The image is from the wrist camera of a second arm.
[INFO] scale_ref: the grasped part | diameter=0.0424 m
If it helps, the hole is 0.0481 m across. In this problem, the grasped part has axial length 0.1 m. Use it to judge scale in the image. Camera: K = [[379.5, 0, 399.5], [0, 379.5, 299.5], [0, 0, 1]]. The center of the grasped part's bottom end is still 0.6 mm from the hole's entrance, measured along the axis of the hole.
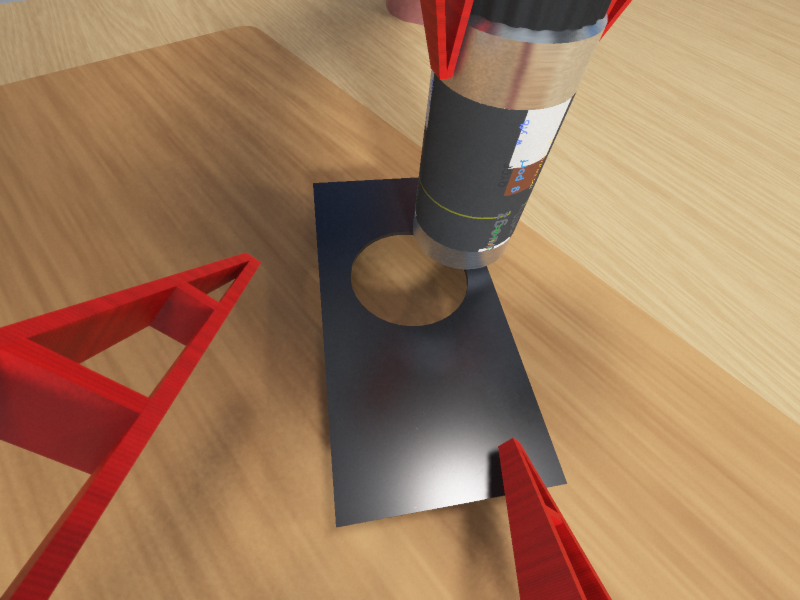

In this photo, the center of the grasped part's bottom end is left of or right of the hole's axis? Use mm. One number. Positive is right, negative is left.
16.9

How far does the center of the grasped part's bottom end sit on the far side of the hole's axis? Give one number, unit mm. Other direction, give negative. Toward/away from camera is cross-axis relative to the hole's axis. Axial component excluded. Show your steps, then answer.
Leading end at (459, 234), hole at (409, 274)
Gap along the axis ≈ 0.6 mm
Pushed straight in, it lands at (459, 234)
Its miss has a component of 49.5 px farther from the camera
Scale that way ≈ 1.77 px/mm
Offset = 49.5 / 1.77 = 28.0 mm
Answer: 28.0

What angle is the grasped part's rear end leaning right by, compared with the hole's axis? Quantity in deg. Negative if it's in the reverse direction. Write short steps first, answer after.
Leading end at (459, 234)
50 mm back along its center line: (487, 132)
If it were straight, that would be at (489, 130)
The difference has a component of 1.6 px left
At about 3.0 px/mm, that's 1.6 / 3.0 = 0.5 mm
Its rear end leans asin(0.5 / 50) = 1° that way, so its leading end points right
Answer: -1

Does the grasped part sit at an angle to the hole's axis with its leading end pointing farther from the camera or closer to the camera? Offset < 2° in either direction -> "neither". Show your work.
Leading end at (459, 234)
50 mm back along its center line: (487, 132)
If it were straight, that would be at (489, 130)
The difference has a component of 1.8 px closer to the camera
At about 1.69 px/mm, that's 1.8 / 1.69 = 1.1 mm
Its rear end leans asin(1.1 / 50) = 1° that way, so its leading end points farther from the camera
Answer: neither

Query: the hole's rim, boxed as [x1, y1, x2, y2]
[350, 231, 467, 326]

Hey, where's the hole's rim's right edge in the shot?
(467, 287)

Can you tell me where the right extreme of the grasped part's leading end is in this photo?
(502, 242)

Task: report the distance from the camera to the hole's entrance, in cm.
15.6 cm

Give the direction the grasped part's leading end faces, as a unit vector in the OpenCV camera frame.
[-0.05, 0.54, 0.84]

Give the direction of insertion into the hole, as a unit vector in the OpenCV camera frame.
[-0.07, 0.55, 0.83]
